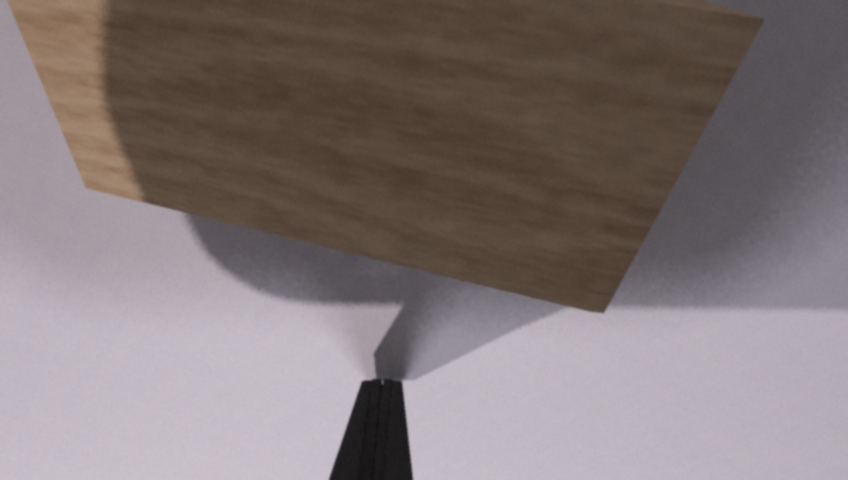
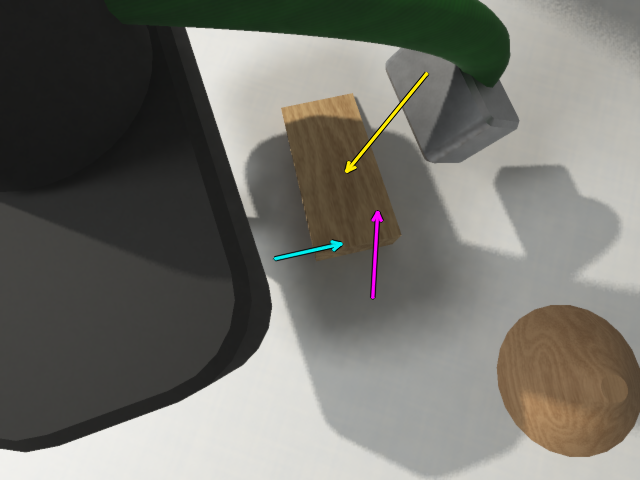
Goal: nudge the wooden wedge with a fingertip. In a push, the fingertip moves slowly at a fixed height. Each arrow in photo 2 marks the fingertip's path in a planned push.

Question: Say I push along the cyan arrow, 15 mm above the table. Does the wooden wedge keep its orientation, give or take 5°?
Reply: No.
